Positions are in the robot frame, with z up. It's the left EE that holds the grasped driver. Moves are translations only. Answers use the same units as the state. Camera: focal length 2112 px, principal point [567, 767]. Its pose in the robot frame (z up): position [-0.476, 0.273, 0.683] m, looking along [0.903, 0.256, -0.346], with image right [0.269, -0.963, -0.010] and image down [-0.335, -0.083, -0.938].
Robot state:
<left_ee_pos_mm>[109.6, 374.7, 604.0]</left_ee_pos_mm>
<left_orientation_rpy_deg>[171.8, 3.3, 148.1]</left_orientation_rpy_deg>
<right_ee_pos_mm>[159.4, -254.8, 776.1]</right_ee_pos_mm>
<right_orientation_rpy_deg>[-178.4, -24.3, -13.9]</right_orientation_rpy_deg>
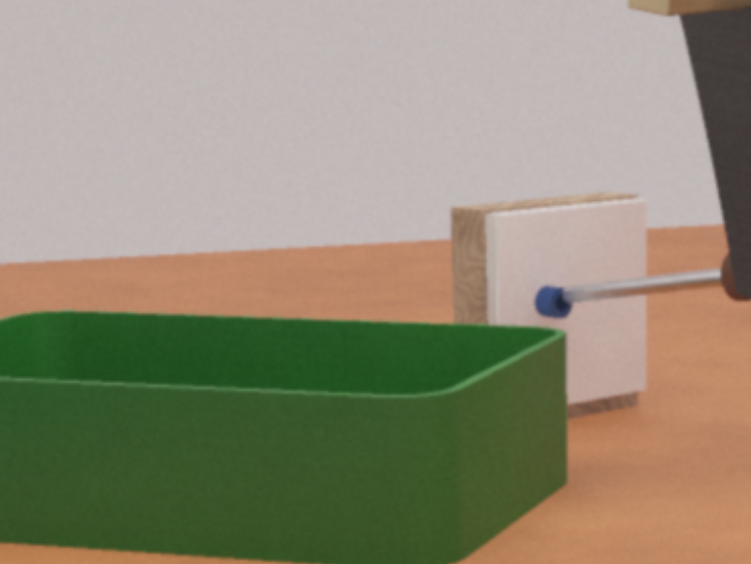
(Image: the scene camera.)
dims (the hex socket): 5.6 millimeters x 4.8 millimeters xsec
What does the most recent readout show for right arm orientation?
[-178.4, -24.3, -13.9]
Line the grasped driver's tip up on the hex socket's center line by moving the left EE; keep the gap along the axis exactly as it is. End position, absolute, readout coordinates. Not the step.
[107.9, 375.7, 601.6]
